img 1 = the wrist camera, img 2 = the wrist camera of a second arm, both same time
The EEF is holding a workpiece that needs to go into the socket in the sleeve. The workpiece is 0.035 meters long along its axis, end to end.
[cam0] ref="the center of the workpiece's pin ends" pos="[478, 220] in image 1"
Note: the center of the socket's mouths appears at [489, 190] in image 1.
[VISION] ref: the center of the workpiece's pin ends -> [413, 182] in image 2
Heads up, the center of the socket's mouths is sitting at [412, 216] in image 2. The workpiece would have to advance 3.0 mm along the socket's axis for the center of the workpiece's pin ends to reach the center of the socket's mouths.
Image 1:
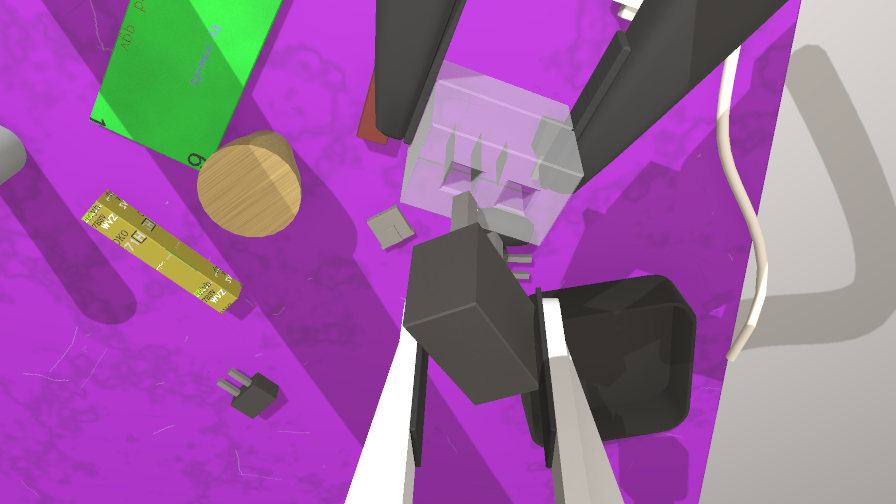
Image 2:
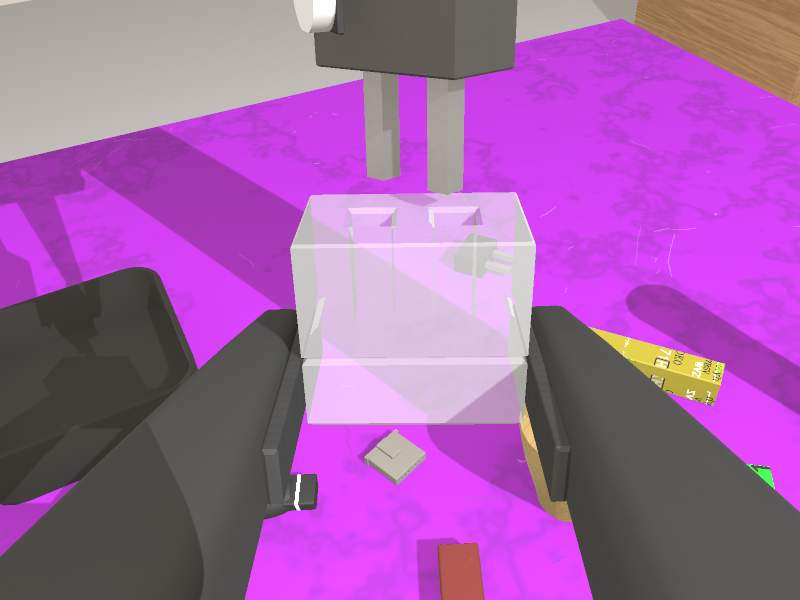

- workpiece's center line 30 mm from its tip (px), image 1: [475, 335]
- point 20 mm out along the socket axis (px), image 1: [491, 255]
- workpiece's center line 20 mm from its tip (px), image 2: [411, 39]
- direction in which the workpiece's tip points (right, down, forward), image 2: [0.02, 0.91, 0.42]
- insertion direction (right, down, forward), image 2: [0.02, 0.89, 0.46]
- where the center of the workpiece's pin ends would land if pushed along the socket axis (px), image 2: [413, 202]
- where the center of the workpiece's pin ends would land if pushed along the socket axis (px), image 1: [478, 211]

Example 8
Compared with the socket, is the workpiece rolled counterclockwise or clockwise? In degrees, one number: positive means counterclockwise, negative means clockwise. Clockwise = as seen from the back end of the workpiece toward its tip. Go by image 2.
-41

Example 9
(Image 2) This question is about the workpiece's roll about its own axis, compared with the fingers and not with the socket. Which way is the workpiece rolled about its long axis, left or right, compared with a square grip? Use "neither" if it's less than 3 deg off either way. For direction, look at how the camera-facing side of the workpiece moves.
right

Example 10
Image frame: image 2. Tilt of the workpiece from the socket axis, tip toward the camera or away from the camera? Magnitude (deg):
toward, 3 deg

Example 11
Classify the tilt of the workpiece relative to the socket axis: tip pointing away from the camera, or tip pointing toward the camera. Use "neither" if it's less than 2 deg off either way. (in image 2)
toward

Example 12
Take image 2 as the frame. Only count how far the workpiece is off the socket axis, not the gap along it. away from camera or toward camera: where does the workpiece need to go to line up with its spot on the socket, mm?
toward camera, 6 mm

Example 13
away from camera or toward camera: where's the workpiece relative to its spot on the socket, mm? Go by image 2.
away from camera, 6 mm
